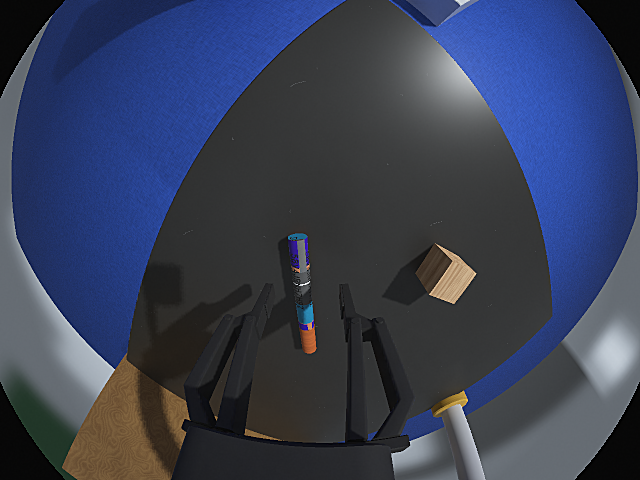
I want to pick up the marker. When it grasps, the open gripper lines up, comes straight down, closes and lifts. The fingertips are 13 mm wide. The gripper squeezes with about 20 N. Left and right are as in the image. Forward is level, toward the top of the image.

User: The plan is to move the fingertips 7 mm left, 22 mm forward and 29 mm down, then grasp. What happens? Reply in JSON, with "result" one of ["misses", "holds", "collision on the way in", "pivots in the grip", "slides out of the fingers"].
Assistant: {"result": "holds"}

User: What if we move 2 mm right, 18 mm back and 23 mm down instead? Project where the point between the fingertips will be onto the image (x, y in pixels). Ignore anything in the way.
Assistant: [311, 291]

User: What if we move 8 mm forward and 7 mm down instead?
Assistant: [306, 277]

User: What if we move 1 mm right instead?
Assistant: [307, 290]

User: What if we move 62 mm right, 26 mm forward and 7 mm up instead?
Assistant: [392, 267]
